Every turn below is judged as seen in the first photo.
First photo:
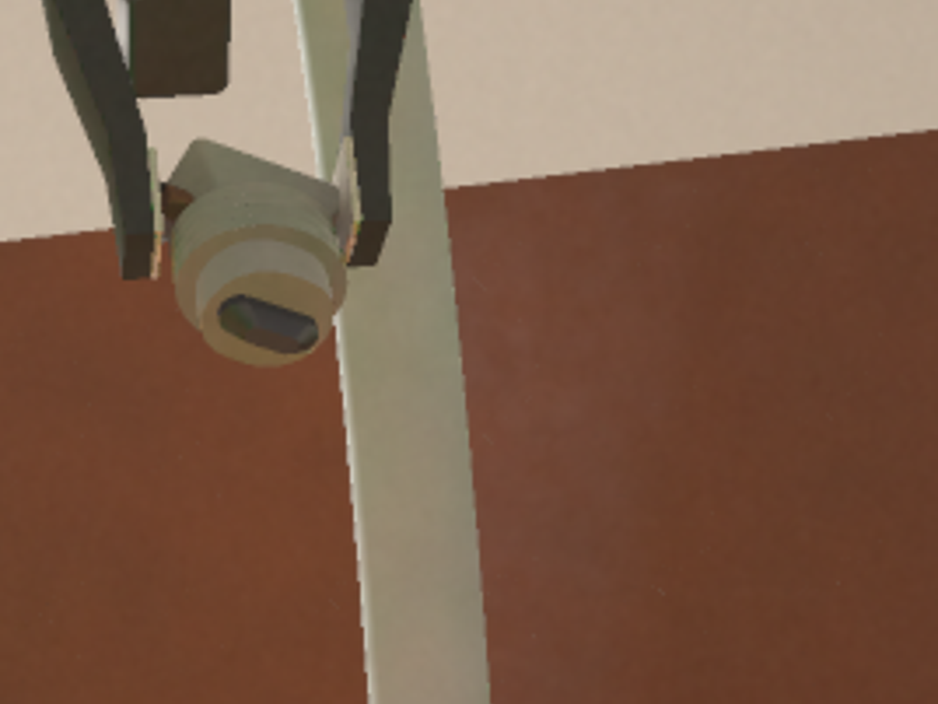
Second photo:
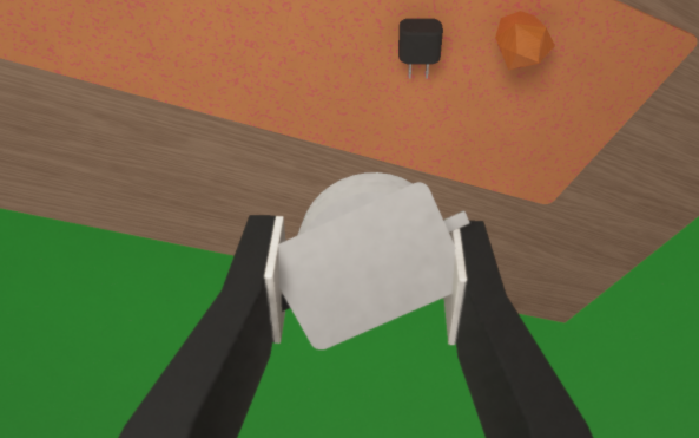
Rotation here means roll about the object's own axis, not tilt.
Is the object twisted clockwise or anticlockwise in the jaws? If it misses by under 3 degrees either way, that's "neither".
clockwise
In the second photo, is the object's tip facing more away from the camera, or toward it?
away
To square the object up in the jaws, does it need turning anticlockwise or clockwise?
anticlockwise
